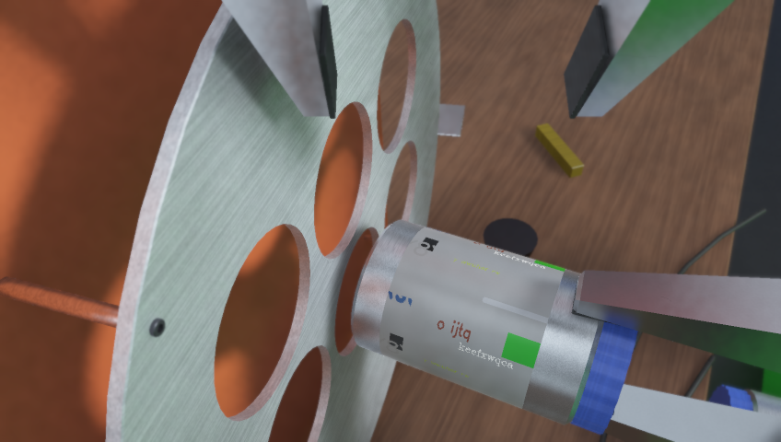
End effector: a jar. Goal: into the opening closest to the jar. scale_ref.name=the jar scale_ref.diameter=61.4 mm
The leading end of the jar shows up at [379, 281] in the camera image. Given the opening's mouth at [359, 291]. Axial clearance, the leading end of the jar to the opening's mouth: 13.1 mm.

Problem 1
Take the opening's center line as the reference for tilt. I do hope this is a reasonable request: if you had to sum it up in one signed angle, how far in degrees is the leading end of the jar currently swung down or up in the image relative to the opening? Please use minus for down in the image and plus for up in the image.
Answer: +6°
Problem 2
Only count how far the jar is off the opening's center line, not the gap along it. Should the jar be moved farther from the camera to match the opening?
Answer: Yes
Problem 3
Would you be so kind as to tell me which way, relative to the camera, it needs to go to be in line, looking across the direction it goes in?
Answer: Away from the camera
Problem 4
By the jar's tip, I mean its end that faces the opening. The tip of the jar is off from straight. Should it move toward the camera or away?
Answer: toward
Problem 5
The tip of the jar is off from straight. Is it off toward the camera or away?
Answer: away
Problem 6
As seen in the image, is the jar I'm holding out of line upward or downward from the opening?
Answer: upward
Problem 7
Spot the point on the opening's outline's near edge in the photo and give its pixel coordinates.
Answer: [340, 287]
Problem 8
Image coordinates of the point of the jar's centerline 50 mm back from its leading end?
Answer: [482, 317]
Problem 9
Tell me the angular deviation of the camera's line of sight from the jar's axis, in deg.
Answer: 73 degrees
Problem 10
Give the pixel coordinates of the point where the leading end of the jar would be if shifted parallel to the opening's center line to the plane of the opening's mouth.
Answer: [353, 275]
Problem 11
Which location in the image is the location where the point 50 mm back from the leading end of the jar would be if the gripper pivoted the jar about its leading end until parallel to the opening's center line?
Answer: [486, 305]
